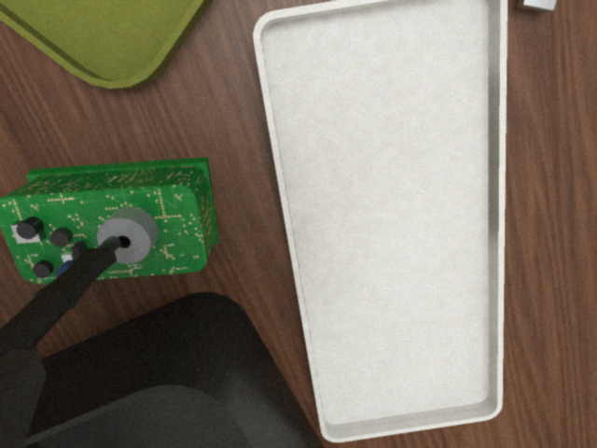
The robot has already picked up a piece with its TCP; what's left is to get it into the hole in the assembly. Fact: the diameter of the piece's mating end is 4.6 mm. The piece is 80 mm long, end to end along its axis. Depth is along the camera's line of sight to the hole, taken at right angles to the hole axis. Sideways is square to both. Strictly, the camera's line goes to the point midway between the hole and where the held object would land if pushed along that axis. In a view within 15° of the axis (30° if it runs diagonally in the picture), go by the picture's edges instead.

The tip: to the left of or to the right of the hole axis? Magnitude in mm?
left, 2.4 mm

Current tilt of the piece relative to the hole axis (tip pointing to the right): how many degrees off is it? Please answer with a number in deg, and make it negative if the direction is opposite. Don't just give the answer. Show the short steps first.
Tip at (113, 242)
50 mm back along its center line: (9, 345)
If it were straight, that would be at (22, 351)
The difference has a component of 14.3 px to the left
At about 5.17 px/mm, that's 14.3 / 5.17 = 2.8 mm
Its rear end leans asin(2.8 / 50) = 3° that way, so its tip points to the right
Answer: 3

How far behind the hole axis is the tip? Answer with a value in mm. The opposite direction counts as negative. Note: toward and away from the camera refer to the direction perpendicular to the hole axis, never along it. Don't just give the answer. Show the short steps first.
Tip at (113, 242), hole at (123, 242)
Gap along the axis ≈ 7.4 mm
Pushed straight in, it lands at (122, 232)
Its miss has a component of 7.7 px toward the viewer
Scale that way ≈ 2.53 px/mm
Offset = 7.7 / 2.53 = 3.0 mm
Answer: -3.0
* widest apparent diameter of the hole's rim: 15 px
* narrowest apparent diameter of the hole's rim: 12 px
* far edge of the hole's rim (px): (119, 246)
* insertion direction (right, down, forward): [-0.05, -0.41, 0.91]
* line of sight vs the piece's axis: 35°
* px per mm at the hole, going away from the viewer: 2.5
